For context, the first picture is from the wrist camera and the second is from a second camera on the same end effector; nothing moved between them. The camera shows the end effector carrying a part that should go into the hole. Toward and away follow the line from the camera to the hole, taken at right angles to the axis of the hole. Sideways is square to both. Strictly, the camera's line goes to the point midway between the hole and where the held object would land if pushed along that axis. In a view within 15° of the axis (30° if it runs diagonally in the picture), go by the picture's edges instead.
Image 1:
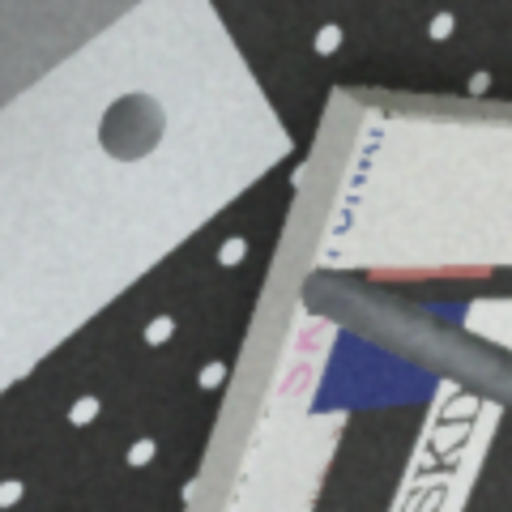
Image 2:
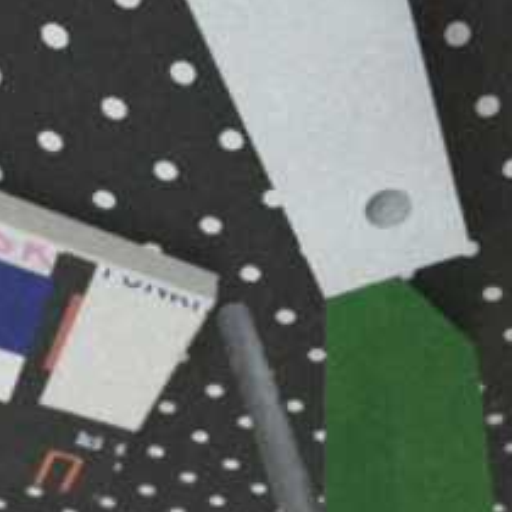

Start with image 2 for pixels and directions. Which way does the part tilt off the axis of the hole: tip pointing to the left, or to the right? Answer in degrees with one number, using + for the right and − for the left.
-10

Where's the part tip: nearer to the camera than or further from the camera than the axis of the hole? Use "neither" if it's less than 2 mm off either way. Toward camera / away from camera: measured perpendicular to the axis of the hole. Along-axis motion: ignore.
Further

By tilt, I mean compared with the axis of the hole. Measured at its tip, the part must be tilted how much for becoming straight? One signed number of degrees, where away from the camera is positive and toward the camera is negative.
+2°

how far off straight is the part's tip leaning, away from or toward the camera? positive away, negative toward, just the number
-2°

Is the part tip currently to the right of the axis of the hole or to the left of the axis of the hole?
Left

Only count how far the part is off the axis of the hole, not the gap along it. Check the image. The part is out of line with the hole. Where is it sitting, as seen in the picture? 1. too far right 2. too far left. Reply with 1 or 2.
2

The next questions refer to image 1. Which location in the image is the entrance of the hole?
[132, 126]

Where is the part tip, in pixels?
[321, 289]

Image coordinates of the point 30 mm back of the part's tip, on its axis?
[504, 376]

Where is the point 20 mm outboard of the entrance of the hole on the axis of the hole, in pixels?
[242, 207]

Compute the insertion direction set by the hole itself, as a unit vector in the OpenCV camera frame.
[-0.59, -0.33, 0.74]

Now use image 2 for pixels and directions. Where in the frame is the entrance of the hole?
[388, 209]

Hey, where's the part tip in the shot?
[233, 315]

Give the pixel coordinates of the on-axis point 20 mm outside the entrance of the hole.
[413, 307]

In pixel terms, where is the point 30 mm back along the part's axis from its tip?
[287, 475]

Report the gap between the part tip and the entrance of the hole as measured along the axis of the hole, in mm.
4.1 mm

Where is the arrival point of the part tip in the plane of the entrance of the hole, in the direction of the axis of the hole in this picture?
[231, 296]

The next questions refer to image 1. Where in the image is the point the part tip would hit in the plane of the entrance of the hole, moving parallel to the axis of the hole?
[299, 273]

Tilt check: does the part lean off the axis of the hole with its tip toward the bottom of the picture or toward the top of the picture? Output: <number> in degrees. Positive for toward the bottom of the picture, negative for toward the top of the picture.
7

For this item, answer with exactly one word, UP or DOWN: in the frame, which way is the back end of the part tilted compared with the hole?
UP
